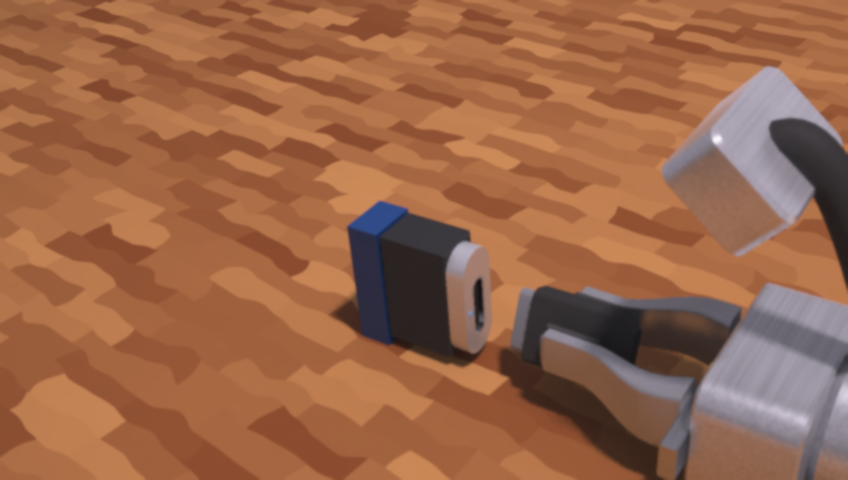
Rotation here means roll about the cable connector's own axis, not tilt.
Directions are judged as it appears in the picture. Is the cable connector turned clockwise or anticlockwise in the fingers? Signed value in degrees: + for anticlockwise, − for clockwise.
-25
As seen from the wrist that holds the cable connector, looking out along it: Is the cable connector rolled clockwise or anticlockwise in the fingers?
Clockwise
